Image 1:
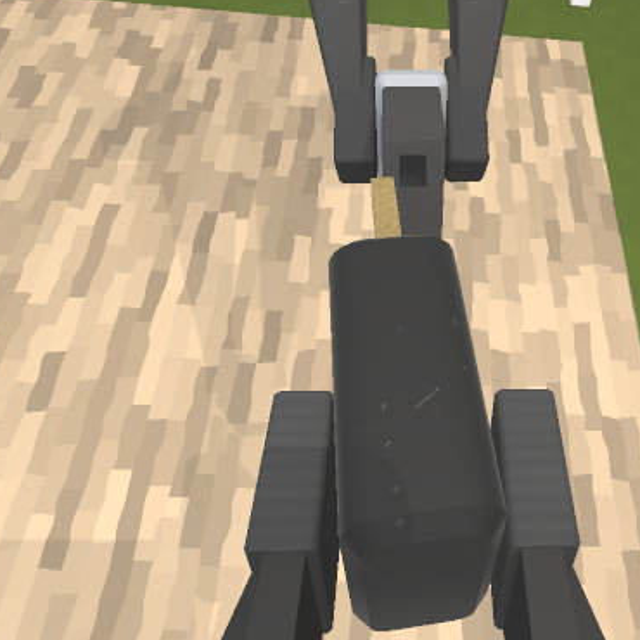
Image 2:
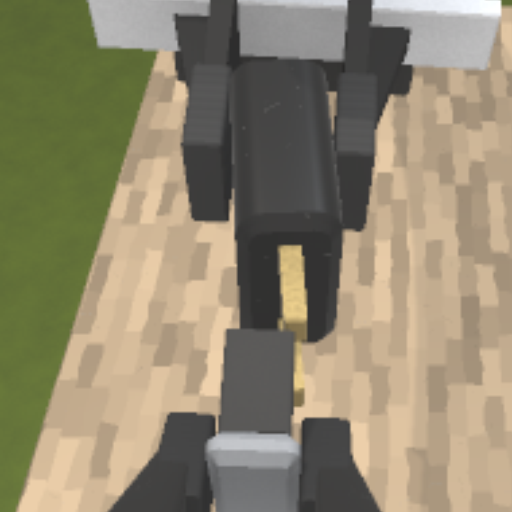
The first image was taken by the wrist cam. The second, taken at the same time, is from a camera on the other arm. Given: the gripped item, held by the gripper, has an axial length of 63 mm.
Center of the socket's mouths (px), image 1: [413, 216]
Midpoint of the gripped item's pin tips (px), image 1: [383, 230]
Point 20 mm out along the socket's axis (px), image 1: [416, 293]
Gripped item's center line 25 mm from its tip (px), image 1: [396, 341]
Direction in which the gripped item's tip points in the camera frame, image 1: [-0.15, -0.71, 0.69]
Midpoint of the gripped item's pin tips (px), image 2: [294, 368]
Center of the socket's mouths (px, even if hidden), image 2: [262, 381]
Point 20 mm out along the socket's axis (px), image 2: [267, 288]
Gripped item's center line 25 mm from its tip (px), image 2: [287, 262]
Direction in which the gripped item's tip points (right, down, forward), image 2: [0.06, 0.85, -0.52]
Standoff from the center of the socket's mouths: 3 mm
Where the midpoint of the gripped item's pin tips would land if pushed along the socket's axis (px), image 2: [294, 384]
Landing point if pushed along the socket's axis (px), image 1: [383, 218]
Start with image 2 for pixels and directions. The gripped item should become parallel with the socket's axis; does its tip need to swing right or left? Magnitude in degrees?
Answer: 5.1° left
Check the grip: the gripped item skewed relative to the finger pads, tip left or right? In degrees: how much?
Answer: 7.0° right
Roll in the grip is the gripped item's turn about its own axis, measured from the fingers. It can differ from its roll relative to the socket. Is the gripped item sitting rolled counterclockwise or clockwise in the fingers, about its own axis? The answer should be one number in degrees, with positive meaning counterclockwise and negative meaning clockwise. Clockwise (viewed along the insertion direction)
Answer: -0.4
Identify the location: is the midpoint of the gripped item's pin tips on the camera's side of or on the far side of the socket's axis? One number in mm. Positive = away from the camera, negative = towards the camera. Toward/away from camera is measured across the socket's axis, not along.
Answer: 0
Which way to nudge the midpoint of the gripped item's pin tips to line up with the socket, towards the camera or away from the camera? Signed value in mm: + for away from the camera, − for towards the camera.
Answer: 0
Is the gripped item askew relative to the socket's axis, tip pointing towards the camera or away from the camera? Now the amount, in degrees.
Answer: 4.7° towards
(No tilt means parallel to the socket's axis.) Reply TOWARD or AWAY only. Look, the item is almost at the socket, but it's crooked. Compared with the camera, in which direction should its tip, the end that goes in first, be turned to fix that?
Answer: AWAY
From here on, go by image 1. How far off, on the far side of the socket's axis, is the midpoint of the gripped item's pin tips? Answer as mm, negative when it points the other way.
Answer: 1
